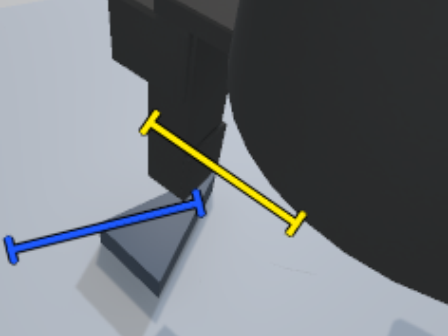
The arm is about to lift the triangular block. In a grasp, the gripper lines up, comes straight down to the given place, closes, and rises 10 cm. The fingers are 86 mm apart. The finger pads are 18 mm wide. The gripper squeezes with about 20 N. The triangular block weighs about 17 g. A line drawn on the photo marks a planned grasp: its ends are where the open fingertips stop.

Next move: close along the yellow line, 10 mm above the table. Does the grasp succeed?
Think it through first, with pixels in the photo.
Open fingertips: [149, 122] and [296, 223]
Way in: clear.
The fingers overlap it by 8 mm from their tips.
Width at the pads: 1 mm
Once gripped, the pads press on it about 20° from head-on.
Weight: about 17 g
Center of mass: [159, 232], 36 mm horizontally from the middle of where it's gripped
The pads can hold that.
Answer: Yes
